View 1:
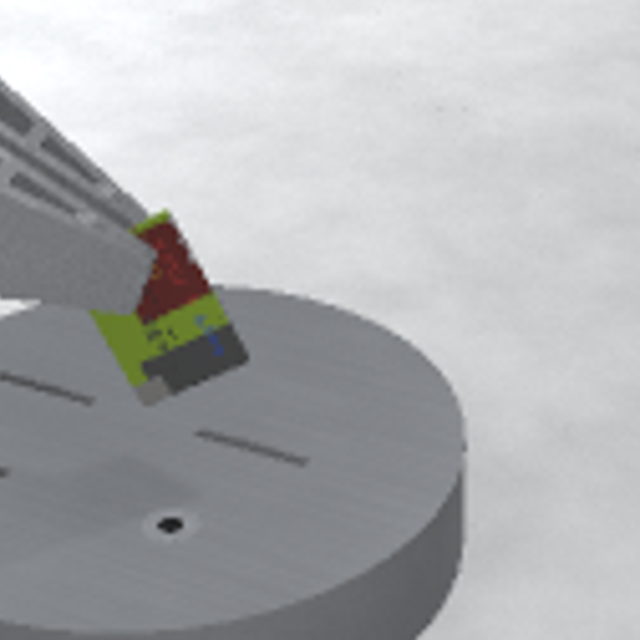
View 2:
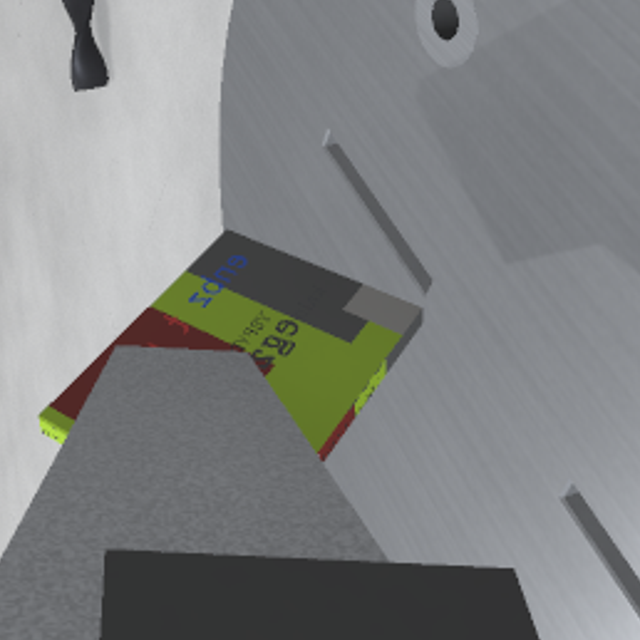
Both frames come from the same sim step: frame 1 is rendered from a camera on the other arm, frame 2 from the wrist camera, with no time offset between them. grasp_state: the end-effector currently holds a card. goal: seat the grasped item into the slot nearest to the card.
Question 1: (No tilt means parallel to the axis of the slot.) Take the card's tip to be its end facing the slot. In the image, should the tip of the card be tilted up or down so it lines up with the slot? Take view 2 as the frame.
down
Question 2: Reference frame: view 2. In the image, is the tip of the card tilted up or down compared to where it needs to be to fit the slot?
up
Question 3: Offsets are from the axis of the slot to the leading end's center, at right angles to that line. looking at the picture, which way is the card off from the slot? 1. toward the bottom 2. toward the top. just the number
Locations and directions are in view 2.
1
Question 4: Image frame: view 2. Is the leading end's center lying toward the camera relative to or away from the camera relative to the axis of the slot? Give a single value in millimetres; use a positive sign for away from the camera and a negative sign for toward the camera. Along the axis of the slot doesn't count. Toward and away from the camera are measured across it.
-8.1
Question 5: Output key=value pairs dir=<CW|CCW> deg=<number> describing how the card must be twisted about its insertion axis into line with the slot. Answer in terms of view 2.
dir=CW deg=16
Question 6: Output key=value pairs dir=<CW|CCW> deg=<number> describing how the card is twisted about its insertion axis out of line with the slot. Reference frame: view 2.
dir=CCW deg=16
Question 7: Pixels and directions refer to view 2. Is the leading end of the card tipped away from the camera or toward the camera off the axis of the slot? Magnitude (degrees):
19 deg away
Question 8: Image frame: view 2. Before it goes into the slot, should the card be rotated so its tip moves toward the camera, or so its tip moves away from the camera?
It should be rotated so its tip moves toward the camera.
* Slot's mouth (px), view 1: (251, 446)
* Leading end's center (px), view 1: (196, 384)
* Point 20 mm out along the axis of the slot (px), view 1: (245, 358)
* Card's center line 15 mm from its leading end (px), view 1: (158, 315)
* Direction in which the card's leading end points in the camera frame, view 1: [0.45, 0.85, 0.27]
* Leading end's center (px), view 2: (320, 272)
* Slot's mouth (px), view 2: (372, 208)
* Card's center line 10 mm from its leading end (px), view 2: (271, 329)
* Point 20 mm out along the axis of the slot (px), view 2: (224, 236)
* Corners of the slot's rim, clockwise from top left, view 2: (327, 131), (430, 280), (423, 295), (323, 145)
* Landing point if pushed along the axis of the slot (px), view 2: (422, 251)
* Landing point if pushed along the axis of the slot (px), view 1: (201, 442)
